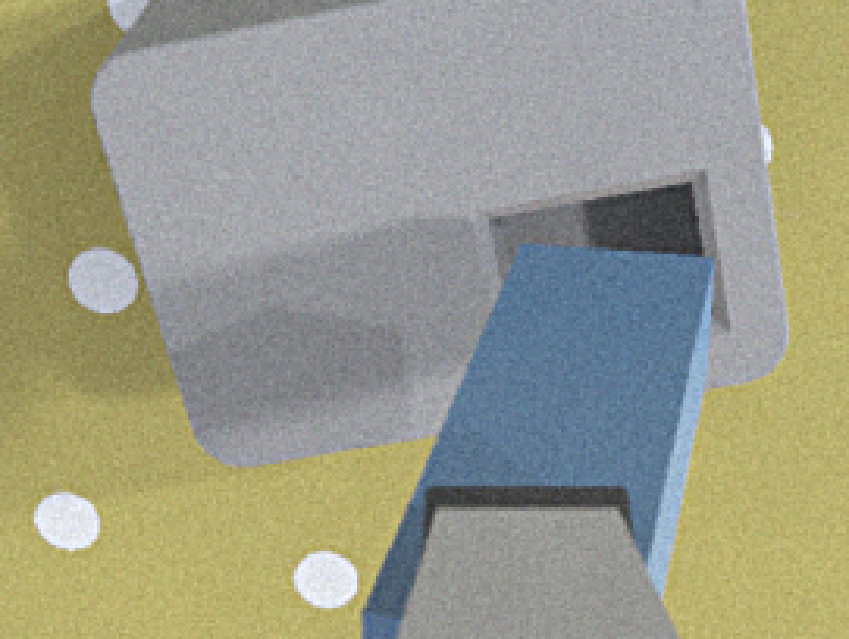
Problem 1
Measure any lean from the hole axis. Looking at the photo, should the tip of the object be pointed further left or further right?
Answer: It should be pointed further left.

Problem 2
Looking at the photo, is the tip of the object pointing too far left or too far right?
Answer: It's pointing too far right.

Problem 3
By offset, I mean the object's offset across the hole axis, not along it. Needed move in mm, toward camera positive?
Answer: -4.0 mm

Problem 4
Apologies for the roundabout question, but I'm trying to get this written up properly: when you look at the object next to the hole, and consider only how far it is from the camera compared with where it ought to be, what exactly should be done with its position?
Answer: Move it farther from the camera

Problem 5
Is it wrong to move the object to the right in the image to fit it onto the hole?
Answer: Yes

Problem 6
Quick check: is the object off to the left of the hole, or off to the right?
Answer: It's off to the right.

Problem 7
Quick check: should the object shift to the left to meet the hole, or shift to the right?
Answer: It should shift to the left.

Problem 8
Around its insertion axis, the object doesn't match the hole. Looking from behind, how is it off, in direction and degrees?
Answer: Clockwise by 11.7°

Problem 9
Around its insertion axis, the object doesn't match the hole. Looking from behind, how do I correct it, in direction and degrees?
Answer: Counter-clockwise by 11.7°

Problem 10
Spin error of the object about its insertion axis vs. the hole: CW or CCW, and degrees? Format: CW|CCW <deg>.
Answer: CW 11.7
